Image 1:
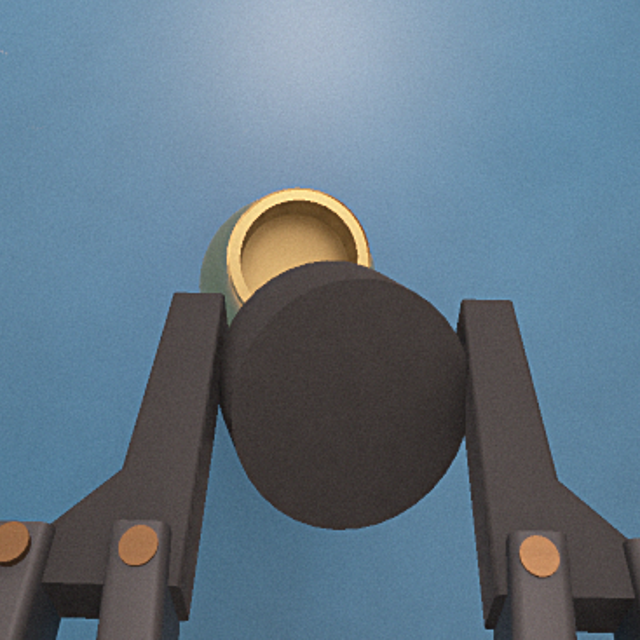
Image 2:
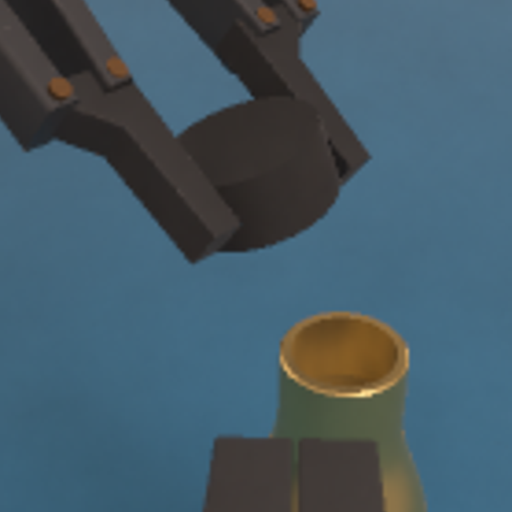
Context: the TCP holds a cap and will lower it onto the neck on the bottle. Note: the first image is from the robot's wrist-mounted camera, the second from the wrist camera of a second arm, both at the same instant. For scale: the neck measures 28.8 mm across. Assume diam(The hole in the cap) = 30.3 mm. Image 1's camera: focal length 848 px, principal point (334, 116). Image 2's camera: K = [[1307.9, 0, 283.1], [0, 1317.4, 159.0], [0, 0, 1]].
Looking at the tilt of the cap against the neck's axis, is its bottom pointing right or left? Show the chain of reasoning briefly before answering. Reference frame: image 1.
Bottom at (326, 370)
10 mm back along its center line: (343, 389)
If it were straight, that would be at (332, 370)
The difference has a component of 11.6 px right
At about 6.78 px/mm, that's 11.6 / 6.78 = 1.7 mm
Its upper end leans asin(1.7 / 10) = 10° that way, so its bottom points left
Answer: Left

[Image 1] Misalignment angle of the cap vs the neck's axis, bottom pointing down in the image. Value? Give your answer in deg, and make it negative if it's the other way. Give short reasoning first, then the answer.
Bottom at (326, 370)
10 mm back along its center line: (343, 389)
If it were straight, that would be at (332, 370)
The difference has a component of 19.3 px down in the image
At about 7.14 px/mm, that's 19.3 / 7.14 = 2.7 mm
Its upper end leans asin(2.7 / 10) = 16° that way, so its bottom points up in the image
Answer: -16

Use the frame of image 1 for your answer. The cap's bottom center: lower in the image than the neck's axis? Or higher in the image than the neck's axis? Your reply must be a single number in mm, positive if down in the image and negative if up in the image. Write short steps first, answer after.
Bottom at (326, 370), neck at (299, 258)
Gap along the axis ≈ 30.5 mm
Pushed straight on, it lands at (312, 369)
Its miss has a component of 111.7 px down in the image
Scale that way ≈ 5.23 px/mm
Offset = 111.7 / 5.23 = 21.4 mm
Answer: +21.4

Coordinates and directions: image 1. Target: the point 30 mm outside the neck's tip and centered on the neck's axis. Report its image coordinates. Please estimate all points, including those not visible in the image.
(309, 235)

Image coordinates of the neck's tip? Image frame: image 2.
(344, 350)

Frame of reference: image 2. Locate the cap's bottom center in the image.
(262, 204)

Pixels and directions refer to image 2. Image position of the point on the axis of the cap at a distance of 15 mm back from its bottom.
(241, 145)

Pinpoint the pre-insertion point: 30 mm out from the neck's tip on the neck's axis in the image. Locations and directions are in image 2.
(351, 237)

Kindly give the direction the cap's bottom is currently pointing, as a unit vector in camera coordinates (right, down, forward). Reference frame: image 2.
[0.29, 0.83, 0.47]

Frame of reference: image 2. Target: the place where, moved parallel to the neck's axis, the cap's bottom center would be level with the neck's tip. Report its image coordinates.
(260, 318)
